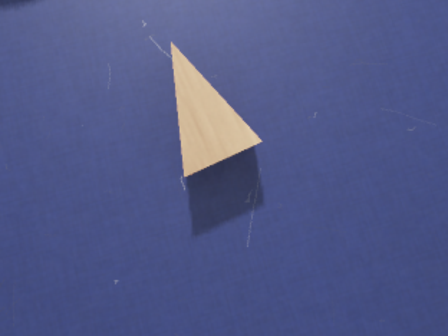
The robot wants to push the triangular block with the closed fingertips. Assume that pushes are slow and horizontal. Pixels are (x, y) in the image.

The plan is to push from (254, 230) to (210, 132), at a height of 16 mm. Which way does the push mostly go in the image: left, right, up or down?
up

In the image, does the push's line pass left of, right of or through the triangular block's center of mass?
Through it

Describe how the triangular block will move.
It slides along with almost no turn.
